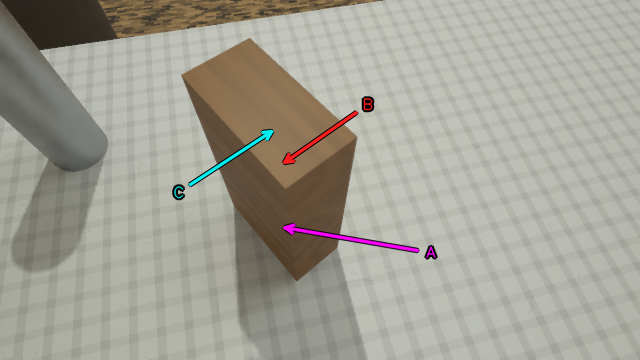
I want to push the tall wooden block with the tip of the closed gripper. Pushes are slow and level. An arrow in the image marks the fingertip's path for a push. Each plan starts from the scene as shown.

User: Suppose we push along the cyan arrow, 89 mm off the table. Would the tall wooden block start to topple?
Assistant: Yes.

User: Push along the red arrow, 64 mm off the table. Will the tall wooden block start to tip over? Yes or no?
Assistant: Yes
